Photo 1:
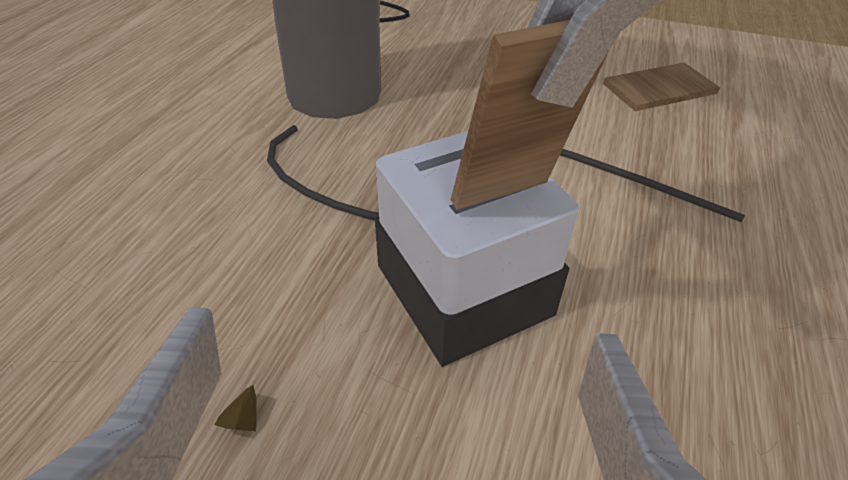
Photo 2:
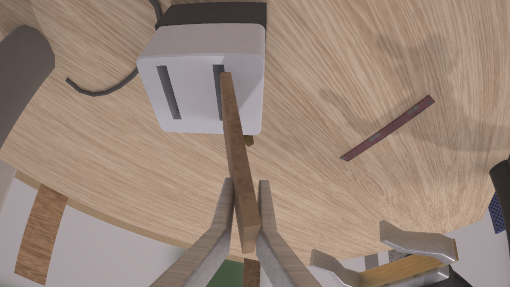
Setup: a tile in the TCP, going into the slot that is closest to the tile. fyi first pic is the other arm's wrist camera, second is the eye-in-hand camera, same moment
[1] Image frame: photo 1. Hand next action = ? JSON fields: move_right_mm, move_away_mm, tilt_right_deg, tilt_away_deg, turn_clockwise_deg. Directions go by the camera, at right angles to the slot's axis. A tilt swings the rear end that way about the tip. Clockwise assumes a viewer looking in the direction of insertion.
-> {"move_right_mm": -1.0, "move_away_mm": 3.4, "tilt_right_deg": -8, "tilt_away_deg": 10, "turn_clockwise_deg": -2}
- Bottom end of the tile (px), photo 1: [499, 191]
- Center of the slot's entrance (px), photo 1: [496, 194]
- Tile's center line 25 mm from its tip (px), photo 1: [515, 148]
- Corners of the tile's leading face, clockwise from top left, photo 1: [450, 199], [540, 173], [546, 183], [456, 210]
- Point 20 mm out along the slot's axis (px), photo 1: [502, 154]
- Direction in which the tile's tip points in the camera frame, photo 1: [-0.12, 0.55, 0.82]
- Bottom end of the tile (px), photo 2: [226, 102]
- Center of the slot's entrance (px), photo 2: [221, 95]
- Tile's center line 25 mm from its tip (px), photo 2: [231, 138]
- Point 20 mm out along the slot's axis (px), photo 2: [216, 122]
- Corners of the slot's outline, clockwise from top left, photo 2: [212, 64], [223, 64], [229, 120], [219, 120]
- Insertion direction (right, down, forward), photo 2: [0.04, -0.81, 0.59]
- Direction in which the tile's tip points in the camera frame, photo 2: [-0.18, -0.79, 0.58]
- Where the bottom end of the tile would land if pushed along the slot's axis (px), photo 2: [227, 97]
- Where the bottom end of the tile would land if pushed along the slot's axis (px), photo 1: [498, 199]
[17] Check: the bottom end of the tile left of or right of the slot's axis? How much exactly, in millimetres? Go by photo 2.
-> 3.4 mm right
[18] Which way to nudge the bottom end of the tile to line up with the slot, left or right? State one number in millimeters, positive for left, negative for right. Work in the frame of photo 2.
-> 3.4
